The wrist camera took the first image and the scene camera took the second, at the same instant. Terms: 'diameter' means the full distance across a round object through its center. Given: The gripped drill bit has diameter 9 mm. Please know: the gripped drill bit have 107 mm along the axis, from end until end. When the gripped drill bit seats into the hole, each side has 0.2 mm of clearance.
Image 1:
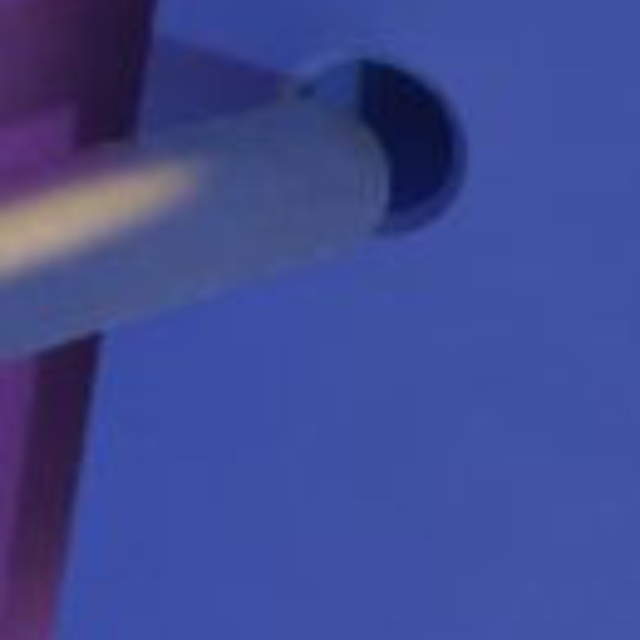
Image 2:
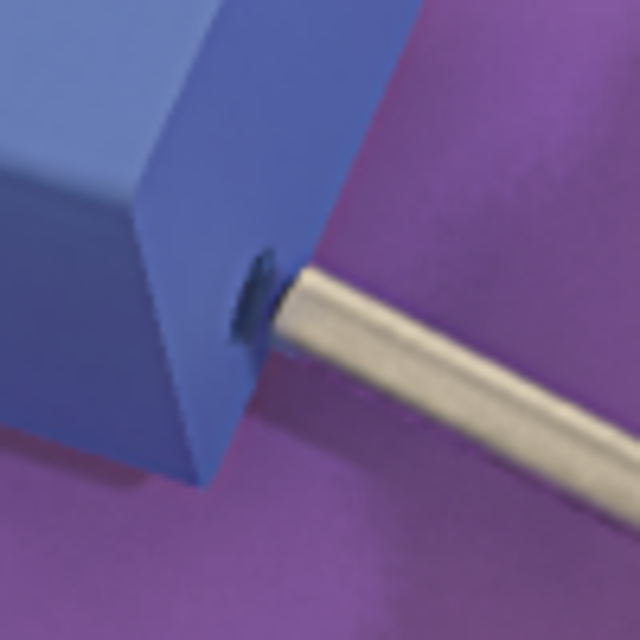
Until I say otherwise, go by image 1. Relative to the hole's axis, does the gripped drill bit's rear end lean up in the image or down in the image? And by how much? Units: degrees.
8° up
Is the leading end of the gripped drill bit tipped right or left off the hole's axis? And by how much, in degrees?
7° right
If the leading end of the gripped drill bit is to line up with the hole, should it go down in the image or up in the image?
Up
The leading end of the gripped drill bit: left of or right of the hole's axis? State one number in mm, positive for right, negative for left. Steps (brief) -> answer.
Leading end at (320, 173), hole at (364, 142)
Gap along the axis ≈ 2.4 mm
Pushed straight in, it lands at (338, 160)
Its miss has a component of 21.7 px left
Scale that way ≈ 17.98 px/mm
Offset = 21.7 / 17.98 = 1.2 mm
=> -1.2
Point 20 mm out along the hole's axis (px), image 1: (204, 260)
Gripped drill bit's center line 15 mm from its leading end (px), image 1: (174, 214)
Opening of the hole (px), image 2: (252, 302)
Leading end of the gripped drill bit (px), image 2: (282, 301)
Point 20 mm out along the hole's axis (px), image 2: (446, 364)
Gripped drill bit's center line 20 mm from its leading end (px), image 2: (464, 397)
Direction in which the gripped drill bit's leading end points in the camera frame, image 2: [-0.88, -0.46, 0.09]
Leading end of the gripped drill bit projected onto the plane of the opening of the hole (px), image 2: (259, 293)
